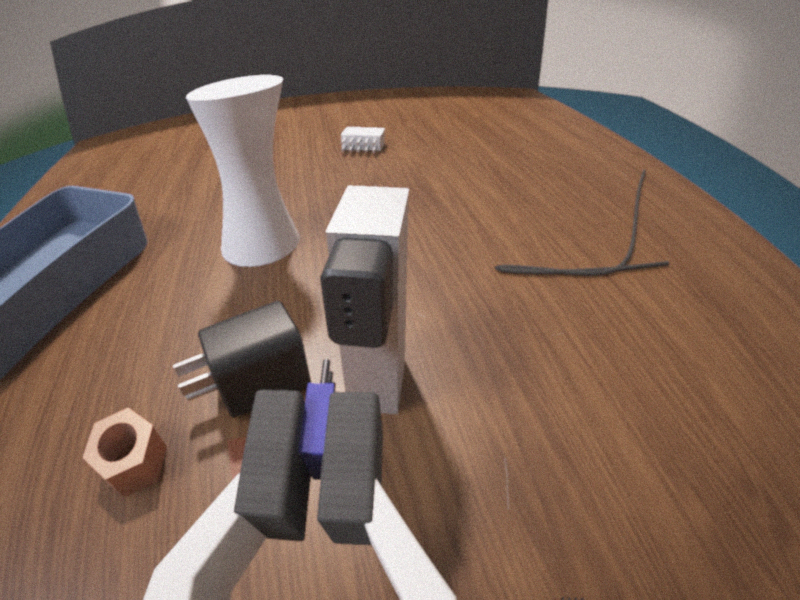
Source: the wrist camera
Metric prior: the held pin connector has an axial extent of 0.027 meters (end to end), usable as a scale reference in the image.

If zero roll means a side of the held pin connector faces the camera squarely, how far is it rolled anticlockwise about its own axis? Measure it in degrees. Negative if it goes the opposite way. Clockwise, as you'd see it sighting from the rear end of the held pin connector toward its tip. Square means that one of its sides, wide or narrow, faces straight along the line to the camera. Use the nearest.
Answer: 12

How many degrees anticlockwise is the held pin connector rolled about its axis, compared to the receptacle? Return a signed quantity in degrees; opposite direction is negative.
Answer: 1

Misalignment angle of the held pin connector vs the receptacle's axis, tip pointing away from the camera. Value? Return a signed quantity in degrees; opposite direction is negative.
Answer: -4

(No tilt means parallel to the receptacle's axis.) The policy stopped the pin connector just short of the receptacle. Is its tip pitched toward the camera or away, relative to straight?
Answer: Its tip is pitched toward the camera.
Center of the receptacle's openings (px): [347, 311]
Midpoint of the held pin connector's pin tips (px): [329, 372]
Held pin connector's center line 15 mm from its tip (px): [323, 423]
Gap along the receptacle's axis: 24.4 mm
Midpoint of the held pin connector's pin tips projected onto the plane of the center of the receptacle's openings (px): [347, 311]
